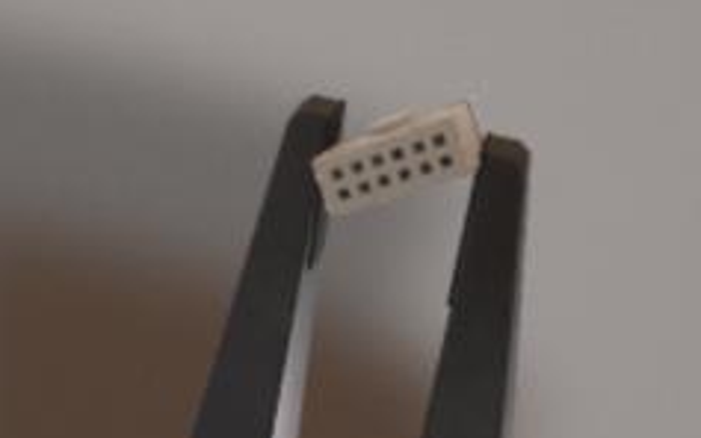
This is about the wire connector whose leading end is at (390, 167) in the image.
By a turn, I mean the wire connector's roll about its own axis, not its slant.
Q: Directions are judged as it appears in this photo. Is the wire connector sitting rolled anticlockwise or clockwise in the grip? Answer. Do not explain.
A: anticlockwise
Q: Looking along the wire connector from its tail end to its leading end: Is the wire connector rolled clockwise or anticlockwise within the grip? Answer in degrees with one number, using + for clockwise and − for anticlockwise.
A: +31
